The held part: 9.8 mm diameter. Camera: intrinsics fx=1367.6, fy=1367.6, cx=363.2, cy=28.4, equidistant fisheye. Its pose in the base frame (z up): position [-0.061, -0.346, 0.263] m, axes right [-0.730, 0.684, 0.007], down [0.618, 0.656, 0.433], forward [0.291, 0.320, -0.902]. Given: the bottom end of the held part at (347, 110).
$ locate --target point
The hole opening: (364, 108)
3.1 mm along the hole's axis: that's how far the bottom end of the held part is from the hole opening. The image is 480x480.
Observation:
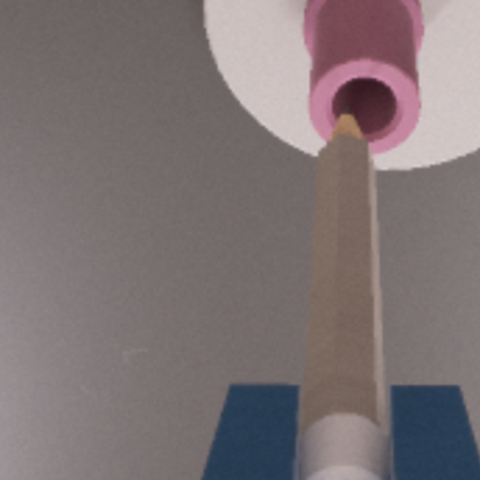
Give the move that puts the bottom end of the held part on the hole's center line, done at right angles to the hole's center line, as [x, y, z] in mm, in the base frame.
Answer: [-1.4, 3.2, 0.0]
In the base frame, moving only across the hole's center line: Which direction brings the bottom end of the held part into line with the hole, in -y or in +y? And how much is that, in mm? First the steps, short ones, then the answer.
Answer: Move right ≈ 3.2 mm, along [-0.73, 0.68, 0.00]
Move away from the camera ≈ 1.4 mm, along [0.68, 0.73, 0.00]
y: 3.2 × 0.68 + 1.4 × 0.73 = 3.2 mm
Answer: +y, 3.2 mm
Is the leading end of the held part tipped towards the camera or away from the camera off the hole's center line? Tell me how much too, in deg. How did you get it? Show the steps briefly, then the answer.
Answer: Leading end at (347, 110)
50 mm back along its center line: (346, 230)
If it were straight, that would be at (345, 273)
The difference has a component of 41.1 px towards the camera
At about 5.56 px/mm, that's 41.1 / 5.56 = 7.4 mm
Its back end leans asin(7.4 / 50) = 9° that way, so its leading end points away from the camera
Answer: Away, 9°
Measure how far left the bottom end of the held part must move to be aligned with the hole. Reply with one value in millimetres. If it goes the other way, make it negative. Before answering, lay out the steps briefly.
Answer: Leading end at (347, 110), hole at (364, 108)
Gap along the axis ≈ 3.1 mm
Pushed straight in, it lands at (347, 101)
Its miss has a component of 17.6 px left
Scale that way ≈ 5.5 px/mm
Offset = 17.6 / 5.5 = 3.2 mm
Answer: -3.2
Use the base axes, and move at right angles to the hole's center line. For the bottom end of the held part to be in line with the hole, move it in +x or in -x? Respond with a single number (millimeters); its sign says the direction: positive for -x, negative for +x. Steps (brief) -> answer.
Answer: Move right ≈ 3.2 mm, along [-0.73, 0.68, 0.00]
Move away from the camera ≈ 1.4 mm, along [0.68, 0.73, 0.00]
x: 3.2 × -0.73 + 1.4 × 0.68 = -1.4 mm
Answer: 1.4
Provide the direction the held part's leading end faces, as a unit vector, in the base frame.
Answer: [0.10, 0.11, -0.99]
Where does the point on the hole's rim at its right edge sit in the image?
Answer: (397, 108)
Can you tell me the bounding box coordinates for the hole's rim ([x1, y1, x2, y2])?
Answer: [331, 79, 397, 137]
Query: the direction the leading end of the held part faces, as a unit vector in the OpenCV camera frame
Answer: [-0.01, -0.29, 0.96]
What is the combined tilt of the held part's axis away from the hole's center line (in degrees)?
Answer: 8°
